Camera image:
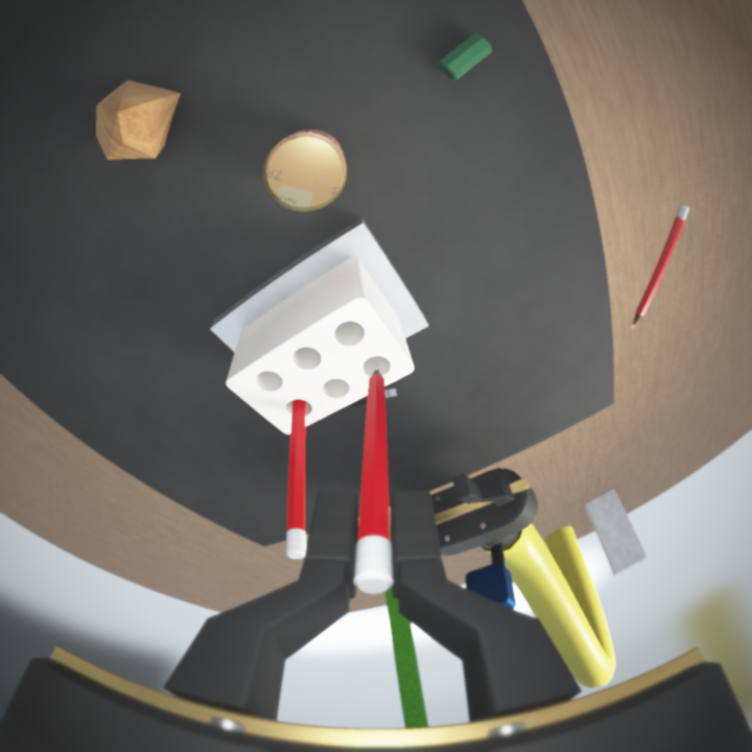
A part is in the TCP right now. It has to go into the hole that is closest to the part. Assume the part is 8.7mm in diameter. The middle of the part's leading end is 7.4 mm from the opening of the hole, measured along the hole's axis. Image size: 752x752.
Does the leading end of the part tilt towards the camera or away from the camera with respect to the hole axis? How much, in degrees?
19 degrees away

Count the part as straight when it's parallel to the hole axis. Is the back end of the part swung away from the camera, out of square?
No

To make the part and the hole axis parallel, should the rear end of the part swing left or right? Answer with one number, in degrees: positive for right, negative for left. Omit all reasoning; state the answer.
4

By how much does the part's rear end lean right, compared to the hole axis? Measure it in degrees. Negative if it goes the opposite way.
-4

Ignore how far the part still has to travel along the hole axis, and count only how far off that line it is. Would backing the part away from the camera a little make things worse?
No

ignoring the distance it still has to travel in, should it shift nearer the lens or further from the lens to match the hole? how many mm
further from the lens, 6 mm
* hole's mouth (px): (376, 367)
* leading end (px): (376, 368)
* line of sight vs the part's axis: 22 degrees
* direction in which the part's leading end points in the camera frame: [0.01, -0.40, 0.92]
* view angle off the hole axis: 41 degrees
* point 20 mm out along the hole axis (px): (381, 393)
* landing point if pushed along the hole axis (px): (375, 359)
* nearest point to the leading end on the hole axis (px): (378, 376)
